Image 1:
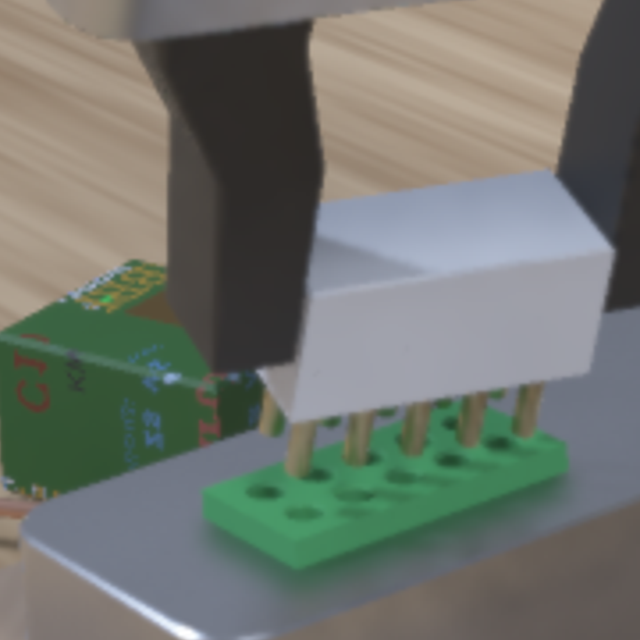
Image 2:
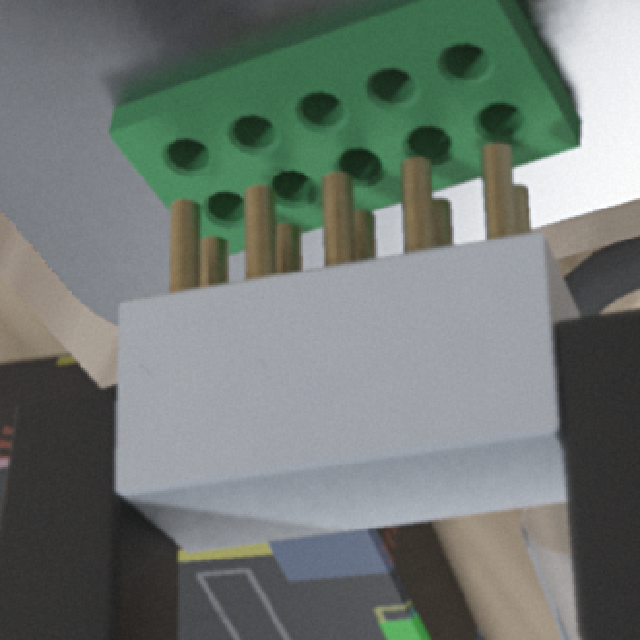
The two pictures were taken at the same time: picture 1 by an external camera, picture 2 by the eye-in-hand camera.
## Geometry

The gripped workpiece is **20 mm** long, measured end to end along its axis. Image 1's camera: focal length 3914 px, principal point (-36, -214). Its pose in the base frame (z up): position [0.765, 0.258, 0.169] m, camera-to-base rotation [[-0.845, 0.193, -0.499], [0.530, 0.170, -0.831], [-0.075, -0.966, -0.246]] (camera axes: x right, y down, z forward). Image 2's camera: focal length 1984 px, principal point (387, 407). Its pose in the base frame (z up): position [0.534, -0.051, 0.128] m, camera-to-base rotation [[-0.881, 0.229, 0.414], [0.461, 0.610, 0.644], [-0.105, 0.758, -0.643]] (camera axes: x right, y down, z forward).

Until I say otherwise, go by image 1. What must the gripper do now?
Swing the gripped workpiece's back end 10.4 degrees left and 15.2 degrees away from the camera, pivoting on its leading end. Twist it 12.2 degrees counterclockwise, as seen from its back end. Move the gripped workpiece 1.2 mm left and 1.3 mm away from the camera. Then push it straight in.
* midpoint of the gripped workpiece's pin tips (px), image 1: (397, 429)
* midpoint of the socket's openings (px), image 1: (385, 466)
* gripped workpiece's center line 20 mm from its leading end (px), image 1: (433, 232)
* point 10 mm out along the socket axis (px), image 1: (379, 352)
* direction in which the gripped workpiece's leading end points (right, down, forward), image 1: [-0.09, 0.86, 0.50]
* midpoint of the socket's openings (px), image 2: (341, 140)
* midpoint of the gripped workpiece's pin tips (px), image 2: (349, 198)
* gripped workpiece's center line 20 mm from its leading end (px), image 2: (358, 491)
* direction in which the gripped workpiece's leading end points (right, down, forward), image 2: [-0.04, -0.91, 0.40]
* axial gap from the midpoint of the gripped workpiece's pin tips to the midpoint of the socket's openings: 3.8 mm
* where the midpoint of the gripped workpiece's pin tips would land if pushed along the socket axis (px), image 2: (356, 159)
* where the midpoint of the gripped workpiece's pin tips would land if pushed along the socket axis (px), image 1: (400, 472)
